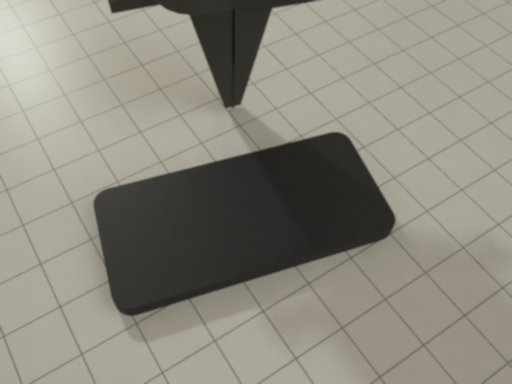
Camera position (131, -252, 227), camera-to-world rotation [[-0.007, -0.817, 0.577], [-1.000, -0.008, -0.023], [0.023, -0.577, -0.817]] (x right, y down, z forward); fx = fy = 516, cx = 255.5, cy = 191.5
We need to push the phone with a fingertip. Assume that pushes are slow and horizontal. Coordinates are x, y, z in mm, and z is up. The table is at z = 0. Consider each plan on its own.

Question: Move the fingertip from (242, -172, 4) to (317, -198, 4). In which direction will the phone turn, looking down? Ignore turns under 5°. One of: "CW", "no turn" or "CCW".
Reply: CW

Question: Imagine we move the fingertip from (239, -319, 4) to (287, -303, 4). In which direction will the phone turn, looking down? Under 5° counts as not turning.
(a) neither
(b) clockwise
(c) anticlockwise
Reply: c

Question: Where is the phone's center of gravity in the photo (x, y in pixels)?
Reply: (244, 214)

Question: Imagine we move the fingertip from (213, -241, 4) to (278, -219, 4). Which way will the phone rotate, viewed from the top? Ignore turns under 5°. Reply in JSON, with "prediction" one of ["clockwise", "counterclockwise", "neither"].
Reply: {"prediction": "clockwise"}

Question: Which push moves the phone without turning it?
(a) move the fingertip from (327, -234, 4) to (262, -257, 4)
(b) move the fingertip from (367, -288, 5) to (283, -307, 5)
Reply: (a)

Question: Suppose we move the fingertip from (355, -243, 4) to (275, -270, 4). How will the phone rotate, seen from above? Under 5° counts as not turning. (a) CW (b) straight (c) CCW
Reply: a

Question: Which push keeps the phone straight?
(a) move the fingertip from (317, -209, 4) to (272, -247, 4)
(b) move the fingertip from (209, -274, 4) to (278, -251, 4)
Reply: (b)

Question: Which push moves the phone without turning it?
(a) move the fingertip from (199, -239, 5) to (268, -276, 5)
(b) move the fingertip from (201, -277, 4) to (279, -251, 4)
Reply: (b)
